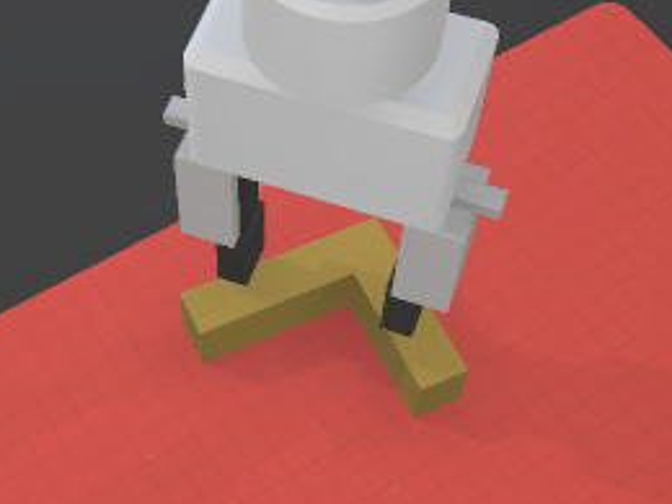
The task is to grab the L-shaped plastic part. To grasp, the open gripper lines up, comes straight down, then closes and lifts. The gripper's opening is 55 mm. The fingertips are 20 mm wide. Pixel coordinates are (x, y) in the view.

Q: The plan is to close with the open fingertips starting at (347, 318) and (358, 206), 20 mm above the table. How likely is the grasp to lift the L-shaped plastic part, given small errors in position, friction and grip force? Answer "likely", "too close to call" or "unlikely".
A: too close to call
